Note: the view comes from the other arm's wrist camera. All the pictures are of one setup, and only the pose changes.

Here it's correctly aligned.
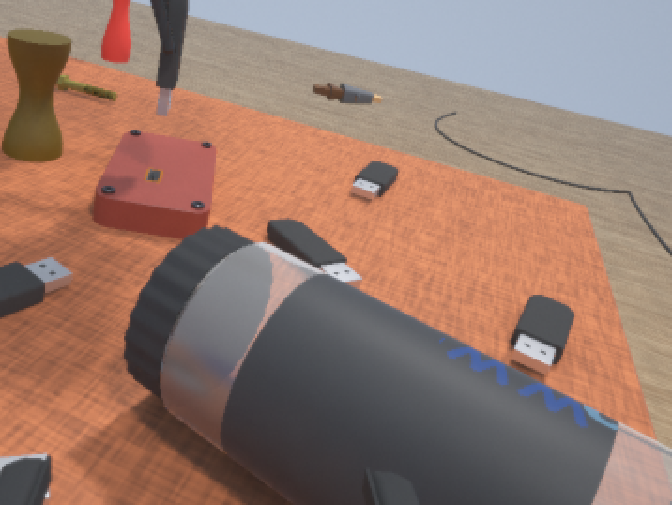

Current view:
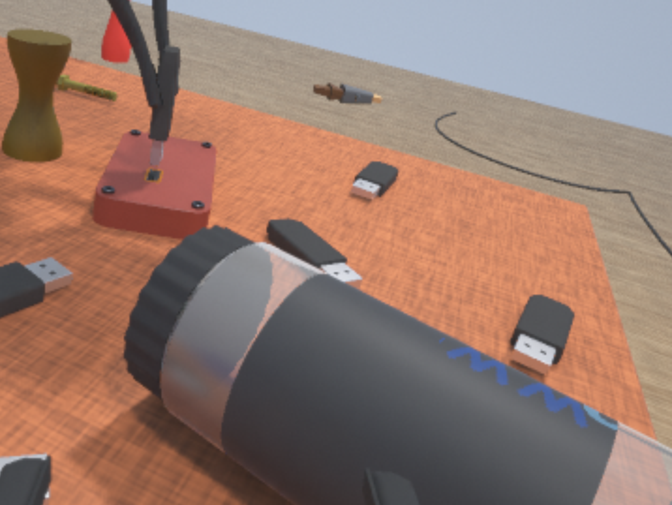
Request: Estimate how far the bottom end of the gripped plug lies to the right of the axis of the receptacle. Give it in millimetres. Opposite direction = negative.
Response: 0.0

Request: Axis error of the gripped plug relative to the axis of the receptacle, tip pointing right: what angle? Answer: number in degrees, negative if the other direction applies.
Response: 0

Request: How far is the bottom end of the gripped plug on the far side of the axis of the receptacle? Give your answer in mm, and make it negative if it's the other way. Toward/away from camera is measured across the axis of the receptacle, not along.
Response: -0.1
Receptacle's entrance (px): (153, 175)

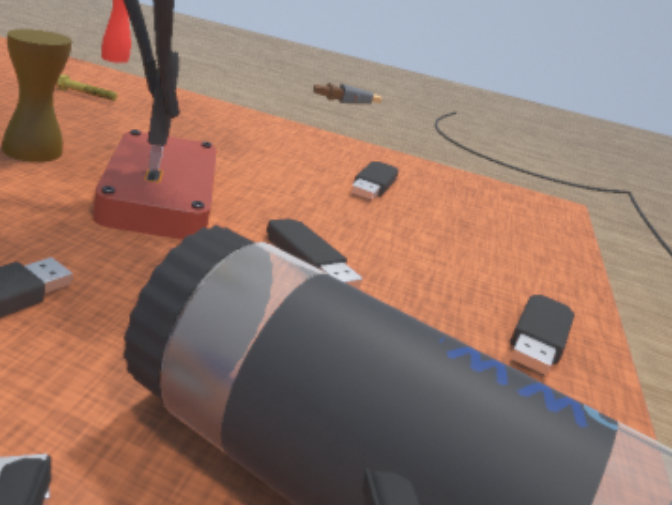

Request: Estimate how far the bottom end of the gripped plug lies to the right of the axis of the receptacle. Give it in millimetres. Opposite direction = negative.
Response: -0.3

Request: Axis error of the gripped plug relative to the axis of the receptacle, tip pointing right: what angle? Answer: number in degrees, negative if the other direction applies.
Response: 0

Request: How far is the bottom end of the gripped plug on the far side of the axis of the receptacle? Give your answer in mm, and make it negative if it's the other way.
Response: 0.0
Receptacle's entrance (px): (153, 175)

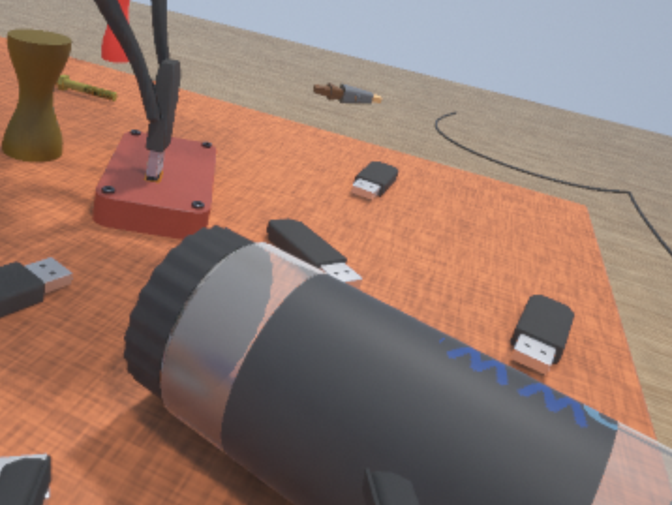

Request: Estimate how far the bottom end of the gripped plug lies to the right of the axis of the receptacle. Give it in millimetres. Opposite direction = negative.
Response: 0.0

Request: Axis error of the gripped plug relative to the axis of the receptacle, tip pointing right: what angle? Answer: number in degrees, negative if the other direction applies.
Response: 0

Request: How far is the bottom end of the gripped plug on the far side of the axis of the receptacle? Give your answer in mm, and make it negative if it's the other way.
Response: +0.1
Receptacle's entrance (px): (153, 175)

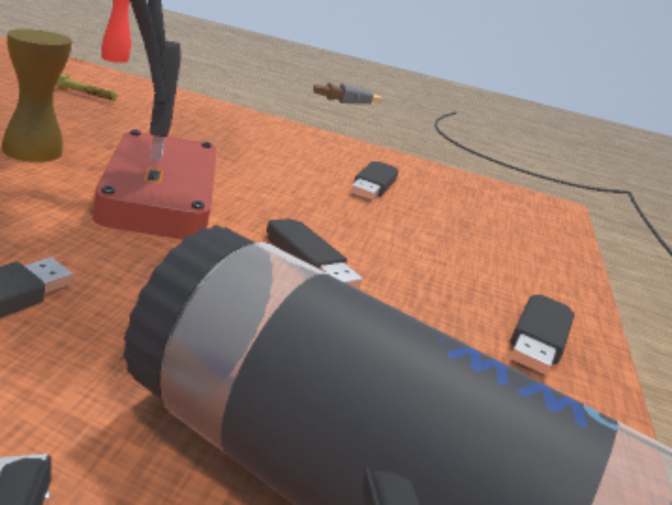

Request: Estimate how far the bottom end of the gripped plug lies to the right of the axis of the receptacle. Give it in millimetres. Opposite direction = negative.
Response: 0.0

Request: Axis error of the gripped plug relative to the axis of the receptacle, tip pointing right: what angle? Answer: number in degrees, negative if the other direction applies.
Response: 0

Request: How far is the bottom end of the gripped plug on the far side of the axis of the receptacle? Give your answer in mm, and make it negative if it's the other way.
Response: 0.0
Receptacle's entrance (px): (153, 175)

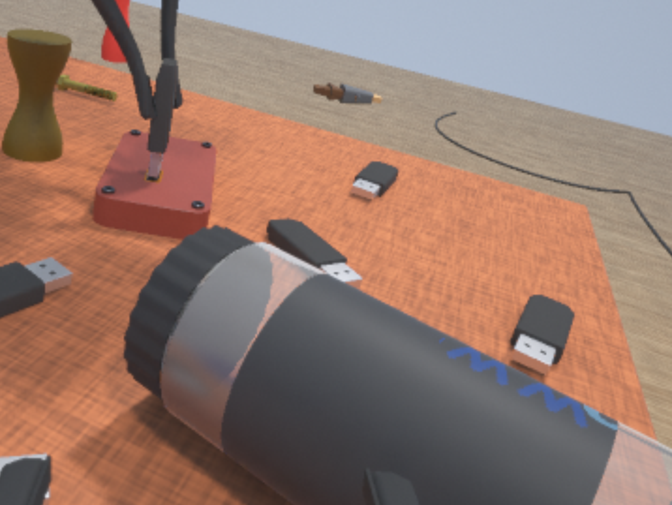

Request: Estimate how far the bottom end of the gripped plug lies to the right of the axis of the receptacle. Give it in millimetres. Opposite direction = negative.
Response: 0.0

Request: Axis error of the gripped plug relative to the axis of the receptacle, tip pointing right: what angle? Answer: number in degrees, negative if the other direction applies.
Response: 0

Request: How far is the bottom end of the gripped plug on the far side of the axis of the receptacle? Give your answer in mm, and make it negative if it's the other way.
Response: -0.2
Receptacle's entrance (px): (153, 175)
